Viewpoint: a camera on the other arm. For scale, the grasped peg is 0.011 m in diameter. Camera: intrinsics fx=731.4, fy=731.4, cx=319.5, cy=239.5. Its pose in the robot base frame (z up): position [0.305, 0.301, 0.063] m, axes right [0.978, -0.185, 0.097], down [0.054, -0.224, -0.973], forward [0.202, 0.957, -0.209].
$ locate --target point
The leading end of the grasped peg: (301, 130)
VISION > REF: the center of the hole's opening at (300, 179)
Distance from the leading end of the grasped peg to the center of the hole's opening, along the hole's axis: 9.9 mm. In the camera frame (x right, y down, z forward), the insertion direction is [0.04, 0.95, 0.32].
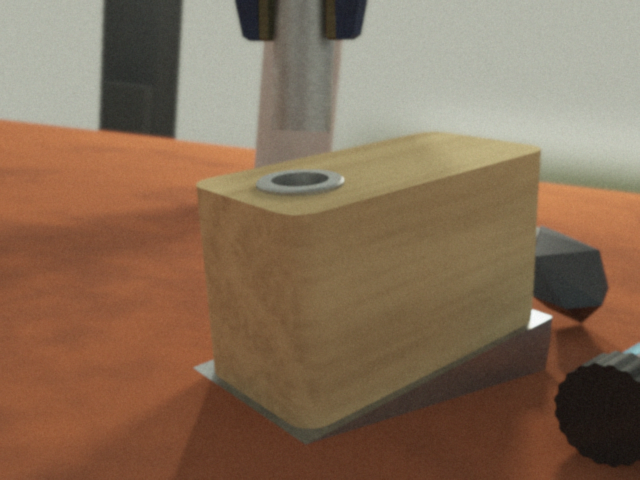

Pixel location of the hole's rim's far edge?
(299, 172)

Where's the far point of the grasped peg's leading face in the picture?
(300, 130)

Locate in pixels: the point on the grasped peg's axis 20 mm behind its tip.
(304, 18)

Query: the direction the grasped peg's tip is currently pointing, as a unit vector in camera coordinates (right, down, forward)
[-0.04, 0.99, 0.16]

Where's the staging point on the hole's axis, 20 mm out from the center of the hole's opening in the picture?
(294, 73)

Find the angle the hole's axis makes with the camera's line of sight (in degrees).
76°

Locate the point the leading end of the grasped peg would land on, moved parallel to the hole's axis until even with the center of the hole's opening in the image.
(303, 182)

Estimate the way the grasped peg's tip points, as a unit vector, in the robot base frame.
[0.05, -0.06, -1.00]

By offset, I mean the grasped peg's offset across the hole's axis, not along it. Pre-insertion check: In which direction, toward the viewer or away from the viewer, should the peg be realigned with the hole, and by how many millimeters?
Away from the viewer, 3 mm

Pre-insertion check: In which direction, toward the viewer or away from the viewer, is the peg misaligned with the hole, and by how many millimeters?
Toward the viewer, 3 mm

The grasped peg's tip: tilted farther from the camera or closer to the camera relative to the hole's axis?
Closer

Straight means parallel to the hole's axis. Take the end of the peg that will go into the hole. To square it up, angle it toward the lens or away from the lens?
Away from the lens

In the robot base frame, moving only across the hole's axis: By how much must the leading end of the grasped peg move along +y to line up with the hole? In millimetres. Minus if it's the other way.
3

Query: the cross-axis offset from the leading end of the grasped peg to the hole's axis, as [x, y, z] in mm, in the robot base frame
[-0.3, 3.0, 0.2]

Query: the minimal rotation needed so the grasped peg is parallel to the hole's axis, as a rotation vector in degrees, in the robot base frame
[8, -6, 1]

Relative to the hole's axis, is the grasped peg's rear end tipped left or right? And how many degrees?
Right, 5°

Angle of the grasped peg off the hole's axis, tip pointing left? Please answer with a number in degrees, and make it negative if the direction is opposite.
5

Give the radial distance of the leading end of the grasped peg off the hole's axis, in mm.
3 mm
